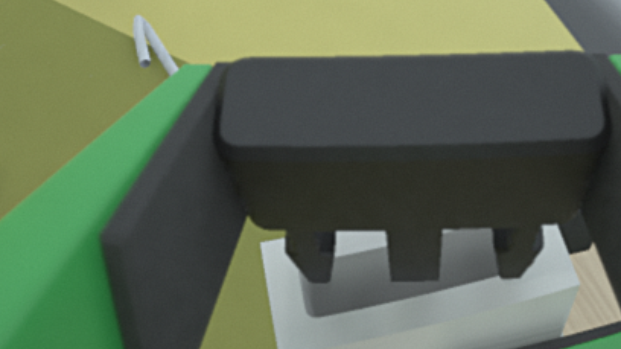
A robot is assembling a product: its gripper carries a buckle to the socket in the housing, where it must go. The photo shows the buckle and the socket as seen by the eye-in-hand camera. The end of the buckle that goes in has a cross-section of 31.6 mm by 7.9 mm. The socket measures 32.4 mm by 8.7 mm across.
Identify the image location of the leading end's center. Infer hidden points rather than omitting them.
(414, 255)
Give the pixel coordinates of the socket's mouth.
(416, 267)
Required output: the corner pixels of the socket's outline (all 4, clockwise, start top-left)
(296, 264), (519, 213), (538, 265), (307, 320)
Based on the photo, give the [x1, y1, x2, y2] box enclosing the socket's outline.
[296, 213, 538, 320]
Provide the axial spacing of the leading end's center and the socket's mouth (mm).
4.5 mm
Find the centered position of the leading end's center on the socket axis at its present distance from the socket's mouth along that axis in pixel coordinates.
(416, 253)
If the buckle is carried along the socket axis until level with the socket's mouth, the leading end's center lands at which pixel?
(415, 268)
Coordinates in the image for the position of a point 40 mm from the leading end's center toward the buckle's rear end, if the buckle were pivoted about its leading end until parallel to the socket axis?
(401, 70)
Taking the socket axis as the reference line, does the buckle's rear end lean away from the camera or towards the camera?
towards
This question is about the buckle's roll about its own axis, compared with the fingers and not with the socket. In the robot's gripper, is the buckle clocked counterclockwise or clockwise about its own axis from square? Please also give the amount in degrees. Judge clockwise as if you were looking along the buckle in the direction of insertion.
0°
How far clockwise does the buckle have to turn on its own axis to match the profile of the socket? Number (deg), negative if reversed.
-13
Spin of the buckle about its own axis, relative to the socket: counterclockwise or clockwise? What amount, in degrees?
clockwise, 13°
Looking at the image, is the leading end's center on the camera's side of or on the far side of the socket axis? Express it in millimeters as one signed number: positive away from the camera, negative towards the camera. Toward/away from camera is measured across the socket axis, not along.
-0.2
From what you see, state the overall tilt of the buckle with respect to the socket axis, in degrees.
7°
